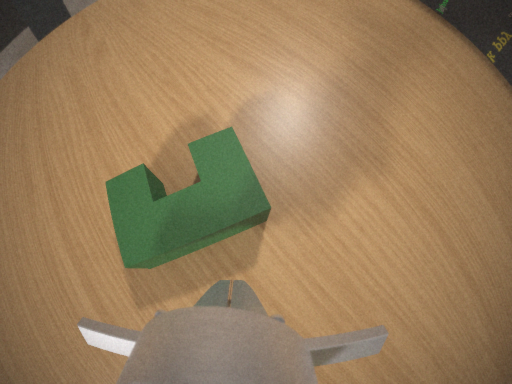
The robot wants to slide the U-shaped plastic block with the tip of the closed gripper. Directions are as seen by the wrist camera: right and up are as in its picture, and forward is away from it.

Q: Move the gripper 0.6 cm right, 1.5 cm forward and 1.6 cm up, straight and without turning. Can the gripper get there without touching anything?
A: Yes

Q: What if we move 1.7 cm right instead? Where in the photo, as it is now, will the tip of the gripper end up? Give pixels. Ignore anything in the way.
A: (265, 283)

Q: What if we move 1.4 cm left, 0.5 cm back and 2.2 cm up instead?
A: (200, 243)

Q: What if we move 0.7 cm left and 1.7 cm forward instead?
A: (223, 272)
